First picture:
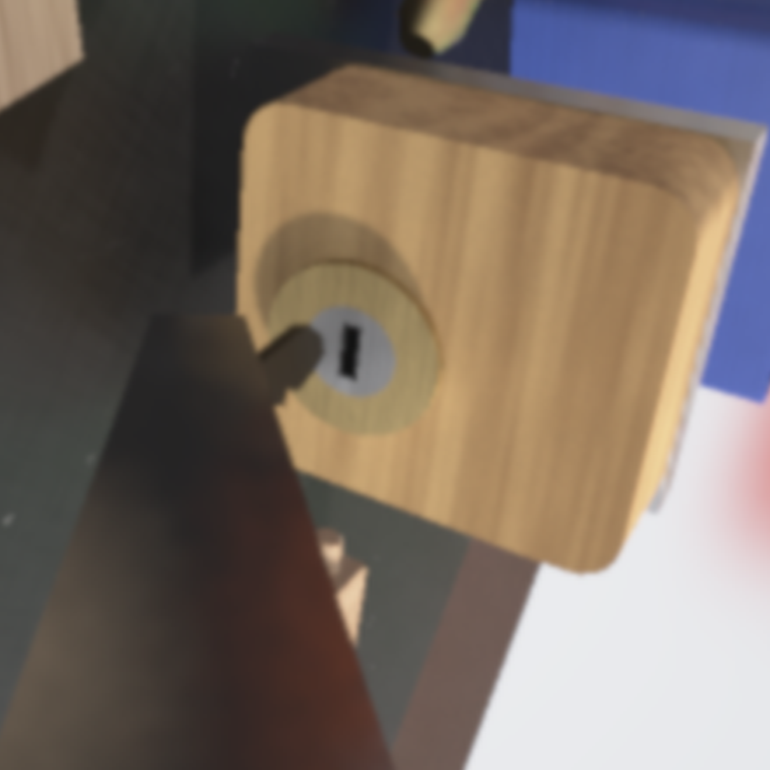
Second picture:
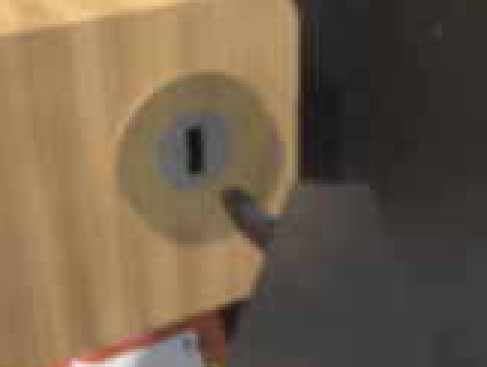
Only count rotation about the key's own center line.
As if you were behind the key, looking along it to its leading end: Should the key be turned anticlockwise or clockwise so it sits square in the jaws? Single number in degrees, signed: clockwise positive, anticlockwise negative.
13
